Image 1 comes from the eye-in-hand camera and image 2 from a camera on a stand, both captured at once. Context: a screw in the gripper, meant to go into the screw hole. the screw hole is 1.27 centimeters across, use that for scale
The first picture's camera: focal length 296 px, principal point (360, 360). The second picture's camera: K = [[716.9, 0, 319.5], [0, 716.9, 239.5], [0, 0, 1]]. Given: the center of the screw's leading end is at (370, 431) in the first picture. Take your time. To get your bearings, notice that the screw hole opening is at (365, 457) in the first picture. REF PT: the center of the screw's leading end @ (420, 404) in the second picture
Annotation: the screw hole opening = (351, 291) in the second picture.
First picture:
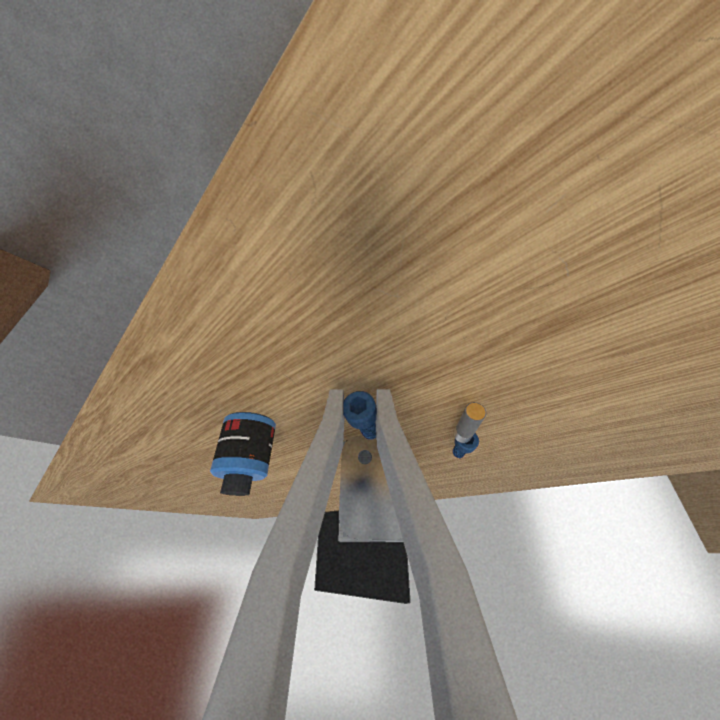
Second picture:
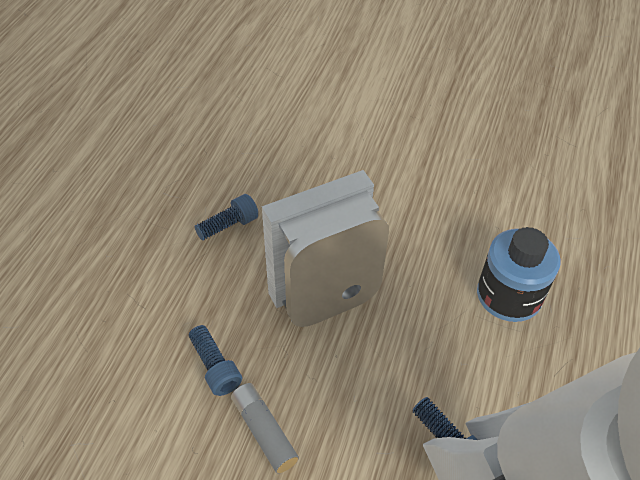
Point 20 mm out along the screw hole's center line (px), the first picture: (365, 450)
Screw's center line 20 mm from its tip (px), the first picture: (365, 419)
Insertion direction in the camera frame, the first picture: [0.00, 0.54, 0.84]
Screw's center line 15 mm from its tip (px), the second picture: (439, 425)
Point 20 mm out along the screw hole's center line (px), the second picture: (367, 317)
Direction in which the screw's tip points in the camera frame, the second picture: [-0.62, -0.63, 0.48]
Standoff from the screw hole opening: 81.5 mm
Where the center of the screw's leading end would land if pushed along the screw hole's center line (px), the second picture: (347, 289)
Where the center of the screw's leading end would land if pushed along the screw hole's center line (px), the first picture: (367, 462)
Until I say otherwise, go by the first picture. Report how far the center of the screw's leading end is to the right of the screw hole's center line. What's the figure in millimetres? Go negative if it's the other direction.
2.6
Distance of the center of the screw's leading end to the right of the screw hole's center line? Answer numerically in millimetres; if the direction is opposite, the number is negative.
2.6
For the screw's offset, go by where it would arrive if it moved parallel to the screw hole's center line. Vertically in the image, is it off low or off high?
Low
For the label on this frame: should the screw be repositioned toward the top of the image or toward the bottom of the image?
Top
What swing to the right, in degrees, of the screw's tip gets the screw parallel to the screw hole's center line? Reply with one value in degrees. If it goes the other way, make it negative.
-11
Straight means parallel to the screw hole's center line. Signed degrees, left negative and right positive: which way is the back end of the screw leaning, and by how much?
-11°
